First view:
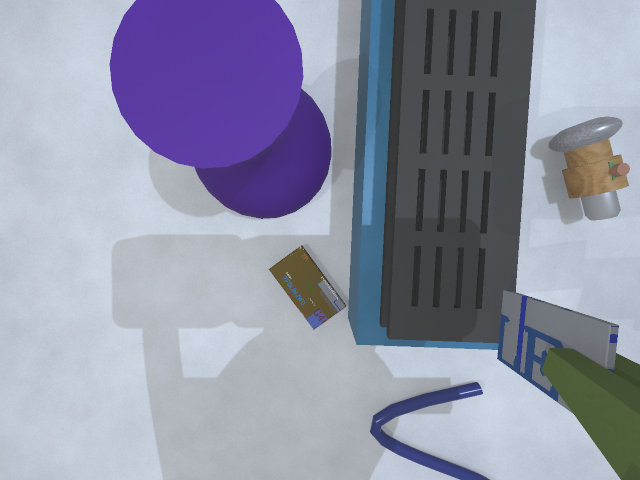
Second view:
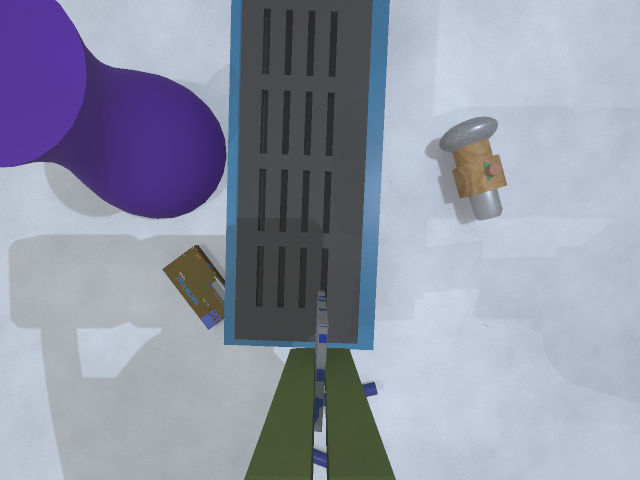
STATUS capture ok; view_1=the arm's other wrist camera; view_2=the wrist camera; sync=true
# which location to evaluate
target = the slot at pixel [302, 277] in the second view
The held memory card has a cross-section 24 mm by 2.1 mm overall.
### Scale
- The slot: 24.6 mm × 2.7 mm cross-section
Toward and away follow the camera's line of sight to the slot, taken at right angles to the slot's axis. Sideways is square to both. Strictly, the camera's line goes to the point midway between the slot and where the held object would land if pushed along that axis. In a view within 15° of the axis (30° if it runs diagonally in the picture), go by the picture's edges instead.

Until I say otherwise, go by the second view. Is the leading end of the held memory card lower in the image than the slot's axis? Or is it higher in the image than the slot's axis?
lower

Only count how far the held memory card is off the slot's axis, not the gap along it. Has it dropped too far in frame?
Yes

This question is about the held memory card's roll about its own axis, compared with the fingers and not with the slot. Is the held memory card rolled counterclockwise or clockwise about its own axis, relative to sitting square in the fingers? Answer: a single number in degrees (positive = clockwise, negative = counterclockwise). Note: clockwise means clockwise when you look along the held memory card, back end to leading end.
3

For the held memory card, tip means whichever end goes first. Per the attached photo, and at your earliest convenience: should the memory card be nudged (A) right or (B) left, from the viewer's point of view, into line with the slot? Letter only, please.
B

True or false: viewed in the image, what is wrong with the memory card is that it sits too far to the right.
True

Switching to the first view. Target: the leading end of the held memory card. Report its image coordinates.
(502, 324)

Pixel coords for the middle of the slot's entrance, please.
(459, 277)

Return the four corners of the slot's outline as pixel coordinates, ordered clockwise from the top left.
(457, 247), (464, 247), (460, 308), (453, 307)

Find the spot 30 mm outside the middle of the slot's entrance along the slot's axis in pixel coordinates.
(516, 297)

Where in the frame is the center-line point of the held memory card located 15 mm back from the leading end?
(541, 344)

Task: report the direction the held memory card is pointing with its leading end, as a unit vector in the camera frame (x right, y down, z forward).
[-0.01, -0.04, 1.00]

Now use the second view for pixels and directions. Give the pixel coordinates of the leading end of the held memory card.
(319, 324)

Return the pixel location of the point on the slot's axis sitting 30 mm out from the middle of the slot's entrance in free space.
(295, 297)

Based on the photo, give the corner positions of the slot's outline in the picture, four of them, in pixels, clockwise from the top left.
(300, 247), (307, 247), (305, 308), (298, 307)

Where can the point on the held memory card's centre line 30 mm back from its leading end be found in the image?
(320, 374)

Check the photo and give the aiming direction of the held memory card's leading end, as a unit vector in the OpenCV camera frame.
[-0.01, -0.04, 1.00]

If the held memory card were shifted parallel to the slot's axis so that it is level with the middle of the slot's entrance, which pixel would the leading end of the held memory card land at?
(319, 309)

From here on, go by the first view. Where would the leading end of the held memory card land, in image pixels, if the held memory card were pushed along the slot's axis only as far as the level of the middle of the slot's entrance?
(474, 309)

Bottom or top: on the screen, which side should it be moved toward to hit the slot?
top

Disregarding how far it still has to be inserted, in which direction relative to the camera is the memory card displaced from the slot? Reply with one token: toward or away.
away
